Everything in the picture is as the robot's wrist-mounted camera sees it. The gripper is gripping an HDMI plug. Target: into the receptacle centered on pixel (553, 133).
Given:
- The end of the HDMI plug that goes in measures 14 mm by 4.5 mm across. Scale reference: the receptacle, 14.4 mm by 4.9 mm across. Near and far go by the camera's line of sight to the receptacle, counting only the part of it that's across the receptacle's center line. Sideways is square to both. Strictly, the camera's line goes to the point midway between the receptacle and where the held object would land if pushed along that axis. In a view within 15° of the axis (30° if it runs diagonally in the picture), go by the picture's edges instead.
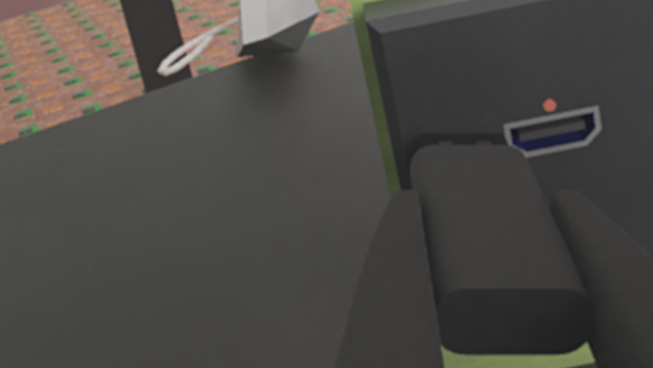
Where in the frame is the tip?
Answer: (461, 144)

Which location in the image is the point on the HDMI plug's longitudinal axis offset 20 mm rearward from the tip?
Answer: (478, 203)

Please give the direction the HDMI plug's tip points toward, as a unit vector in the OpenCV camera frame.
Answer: [0.00, -0.23, 0.97]

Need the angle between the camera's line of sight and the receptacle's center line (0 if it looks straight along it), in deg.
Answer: 28.4

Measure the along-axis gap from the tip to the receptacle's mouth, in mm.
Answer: 2

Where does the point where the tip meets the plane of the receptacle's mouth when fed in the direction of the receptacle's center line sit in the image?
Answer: (459, 141)

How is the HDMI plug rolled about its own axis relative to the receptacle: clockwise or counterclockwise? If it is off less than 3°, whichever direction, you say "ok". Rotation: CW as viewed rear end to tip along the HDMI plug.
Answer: clockwise

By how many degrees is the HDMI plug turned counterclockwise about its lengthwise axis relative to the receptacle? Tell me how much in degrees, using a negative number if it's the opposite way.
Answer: -11.4

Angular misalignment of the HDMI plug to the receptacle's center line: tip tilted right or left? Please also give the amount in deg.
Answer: 1.5° right

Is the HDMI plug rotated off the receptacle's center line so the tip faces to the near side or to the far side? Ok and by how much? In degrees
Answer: 1.3° to the far side

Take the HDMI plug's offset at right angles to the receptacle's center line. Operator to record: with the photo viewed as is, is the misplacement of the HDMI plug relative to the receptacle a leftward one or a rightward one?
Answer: Leftward

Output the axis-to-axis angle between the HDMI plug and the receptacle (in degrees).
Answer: 1.9
